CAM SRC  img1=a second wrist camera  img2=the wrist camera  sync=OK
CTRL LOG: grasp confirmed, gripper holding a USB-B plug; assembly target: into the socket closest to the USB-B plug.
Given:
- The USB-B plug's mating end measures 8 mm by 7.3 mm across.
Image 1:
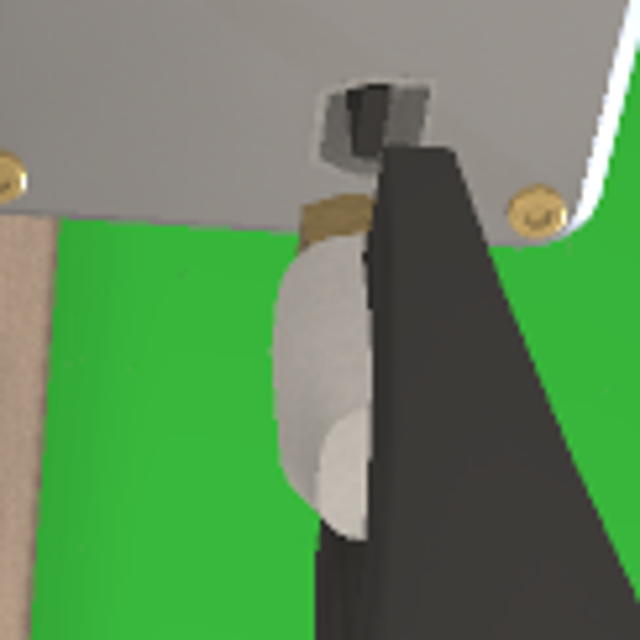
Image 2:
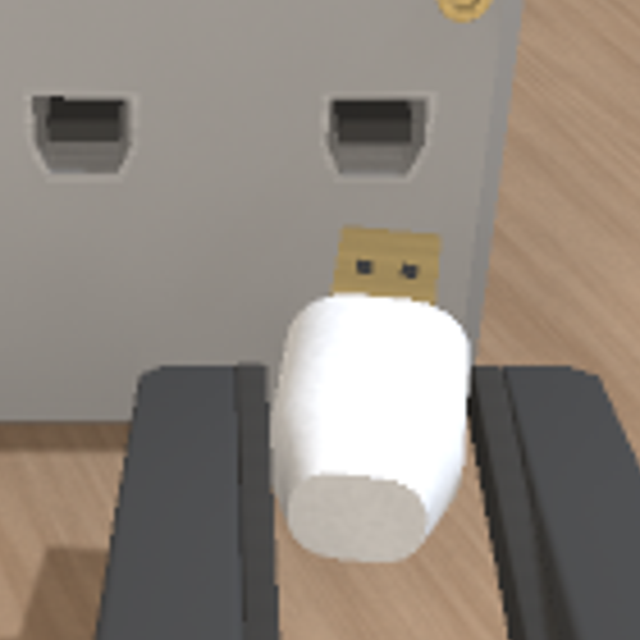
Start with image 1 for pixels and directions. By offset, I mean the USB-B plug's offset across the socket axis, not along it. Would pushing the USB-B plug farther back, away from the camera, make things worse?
No

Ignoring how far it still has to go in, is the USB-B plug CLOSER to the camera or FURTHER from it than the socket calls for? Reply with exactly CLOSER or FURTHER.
CLOSER

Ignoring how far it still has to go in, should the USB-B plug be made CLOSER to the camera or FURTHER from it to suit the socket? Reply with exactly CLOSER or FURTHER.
FURTHER

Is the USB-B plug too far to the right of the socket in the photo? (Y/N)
N

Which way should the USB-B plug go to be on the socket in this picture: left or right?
right

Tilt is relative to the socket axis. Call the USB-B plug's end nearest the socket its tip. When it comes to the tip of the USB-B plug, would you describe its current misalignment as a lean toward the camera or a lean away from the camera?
Away
